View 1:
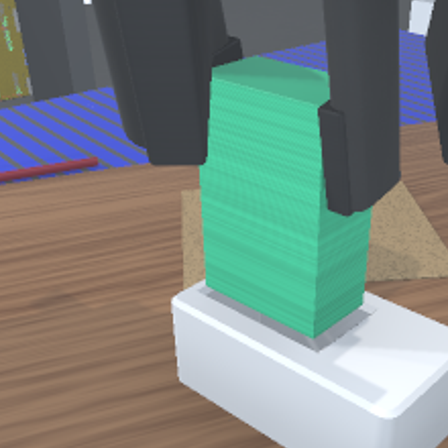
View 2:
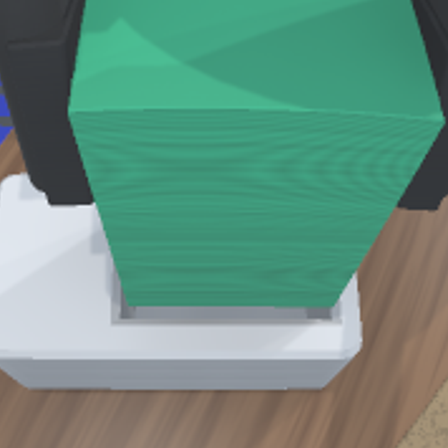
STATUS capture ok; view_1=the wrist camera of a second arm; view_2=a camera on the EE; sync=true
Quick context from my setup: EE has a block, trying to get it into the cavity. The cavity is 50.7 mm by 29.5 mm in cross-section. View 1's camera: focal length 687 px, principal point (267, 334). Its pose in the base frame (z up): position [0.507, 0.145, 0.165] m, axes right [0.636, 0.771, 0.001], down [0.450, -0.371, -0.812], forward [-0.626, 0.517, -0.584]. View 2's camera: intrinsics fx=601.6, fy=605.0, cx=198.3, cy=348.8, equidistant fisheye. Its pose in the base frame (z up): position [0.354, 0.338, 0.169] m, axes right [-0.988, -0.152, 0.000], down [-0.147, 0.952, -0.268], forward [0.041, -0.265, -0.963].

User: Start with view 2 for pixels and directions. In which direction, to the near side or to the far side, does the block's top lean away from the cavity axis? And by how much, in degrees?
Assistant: 0°

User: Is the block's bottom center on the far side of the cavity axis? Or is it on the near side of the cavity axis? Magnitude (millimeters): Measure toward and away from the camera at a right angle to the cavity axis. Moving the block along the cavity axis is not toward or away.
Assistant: far side, 1 mm

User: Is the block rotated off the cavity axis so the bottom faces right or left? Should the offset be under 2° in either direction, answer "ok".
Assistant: ok

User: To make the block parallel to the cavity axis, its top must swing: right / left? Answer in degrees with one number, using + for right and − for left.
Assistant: 0
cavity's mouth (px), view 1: (286, 299)
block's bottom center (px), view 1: (282, 295)
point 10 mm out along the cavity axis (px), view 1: (286, 274)
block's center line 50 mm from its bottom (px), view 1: (285, 156)
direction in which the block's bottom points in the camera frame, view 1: [0.00, 0.81, 0.58]
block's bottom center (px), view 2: (230, 254)
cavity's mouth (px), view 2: (226, 258)
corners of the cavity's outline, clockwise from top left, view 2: (124, 205), (324, 206), (333, 316), (118, 316)
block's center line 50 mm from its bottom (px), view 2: (245, 129)
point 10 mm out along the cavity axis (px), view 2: (227, 240)
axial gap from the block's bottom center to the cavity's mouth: 1 mm
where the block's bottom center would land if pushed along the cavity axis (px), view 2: (230, 256)
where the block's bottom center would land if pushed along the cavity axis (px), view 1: (282, 299)
